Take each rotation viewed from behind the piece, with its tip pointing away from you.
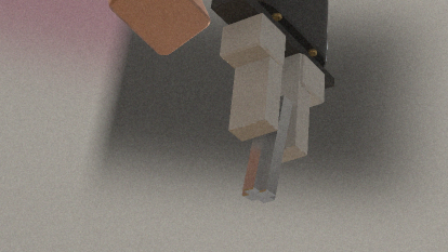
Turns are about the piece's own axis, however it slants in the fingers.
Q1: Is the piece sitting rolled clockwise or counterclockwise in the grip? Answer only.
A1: Clockwise
